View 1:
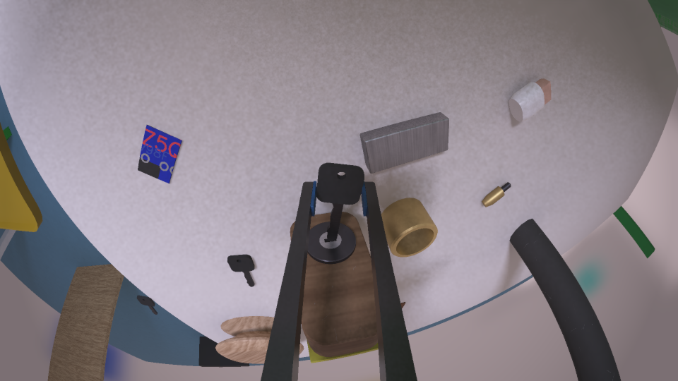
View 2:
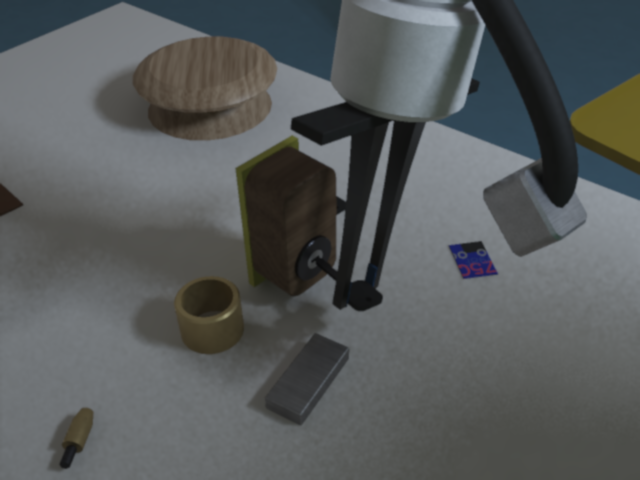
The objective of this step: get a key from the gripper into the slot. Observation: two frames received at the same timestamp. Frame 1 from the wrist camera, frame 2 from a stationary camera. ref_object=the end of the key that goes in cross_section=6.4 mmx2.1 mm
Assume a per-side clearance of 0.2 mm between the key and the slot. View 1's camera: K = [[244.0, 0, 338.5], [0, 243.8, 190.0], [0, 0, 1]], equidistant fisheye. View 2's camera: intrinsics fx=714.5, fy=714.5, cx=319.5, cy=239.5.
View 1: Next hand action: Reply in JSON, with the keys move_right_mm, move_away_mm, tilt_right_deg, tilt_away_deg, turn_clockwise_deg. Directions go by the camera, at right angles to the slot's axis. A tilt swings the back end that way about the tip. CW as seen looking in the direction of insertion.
{"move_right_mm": -0.1, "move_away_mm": 1.1, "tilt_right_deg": -7, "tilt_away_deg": -1, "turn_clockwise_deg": -12}
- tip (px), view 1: (330, 240)
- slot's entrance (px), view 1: (330, 239)
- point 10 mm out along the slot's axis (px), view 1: (330, 228)
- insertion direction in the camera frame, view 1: [0.00, 0.76, 0.65]
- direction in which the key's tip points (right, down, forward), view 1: [-0.13, 0.77, 0.62]
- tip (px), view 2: (316, 258)
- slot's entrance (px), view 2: (315, 259)
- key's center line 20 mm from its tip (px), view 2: (338, 277)
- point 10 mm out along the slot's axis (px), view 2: (327, 267)
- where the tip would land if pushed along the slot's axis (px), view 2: (315, 257)
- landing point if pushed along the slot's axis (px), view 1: (330, 241)
